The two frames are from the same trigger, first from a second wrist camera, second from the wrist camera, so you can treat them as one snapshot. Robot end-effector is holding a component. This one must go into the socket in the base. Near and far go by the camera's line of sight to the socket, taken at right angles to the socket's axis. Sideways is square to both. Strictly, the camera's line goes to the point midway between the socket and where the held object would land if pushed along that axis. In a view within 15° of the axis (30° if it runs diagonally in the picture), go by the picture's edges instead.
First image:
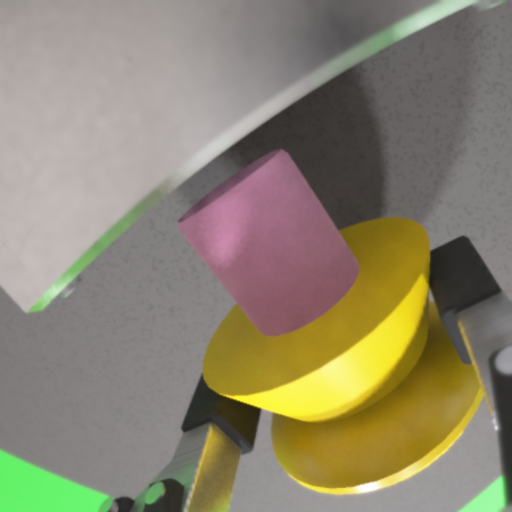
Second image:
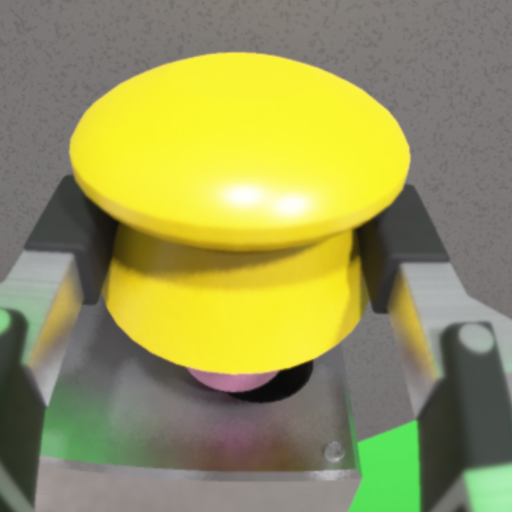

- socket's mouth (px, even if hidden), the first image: (185, 172)
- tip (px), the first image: (228, 184)
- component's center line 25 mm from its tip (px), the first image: (305, 291)
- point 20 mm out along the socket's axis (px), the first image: (250, 253)
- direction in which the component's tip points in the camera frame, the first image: [-0.52, -0.72, -0.46]
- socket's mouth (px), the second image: (260, 360)
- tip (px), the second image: (233, 351)
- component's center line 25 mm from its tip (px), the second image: (236, 267)
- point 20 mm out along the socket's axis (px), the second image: (262, 298)
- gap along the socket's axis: 6.2 mm
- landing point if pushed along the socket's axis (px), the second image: (233, 369)
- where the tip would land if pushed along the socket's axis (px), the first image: (206, 156)
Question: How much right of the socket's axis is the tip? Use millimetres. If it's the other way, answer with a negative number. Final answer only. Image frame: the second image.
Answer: -6.1
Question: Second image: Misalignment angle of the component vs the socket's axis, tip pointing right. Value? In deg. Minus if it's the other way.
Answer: -2
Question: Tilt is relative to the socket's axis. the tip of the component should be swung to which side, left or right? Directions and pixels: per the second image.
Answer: right
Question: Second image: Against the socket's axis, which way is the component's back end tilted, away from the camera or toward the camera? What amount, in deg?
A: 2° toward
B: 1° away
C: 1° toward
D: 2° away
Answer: A
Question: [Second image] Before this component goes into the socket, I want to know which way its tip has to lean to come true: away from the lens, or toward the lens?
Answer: Toward the lens
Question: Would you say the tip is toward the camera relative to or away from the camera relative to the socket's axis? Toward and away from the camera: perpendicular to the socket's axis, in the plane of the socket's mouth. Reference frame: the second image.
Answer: toward
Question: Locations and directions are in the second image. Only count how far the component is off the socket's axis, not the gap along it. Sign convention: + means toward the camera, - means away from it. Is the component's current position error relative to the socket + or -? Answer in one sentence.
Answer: The error is +.
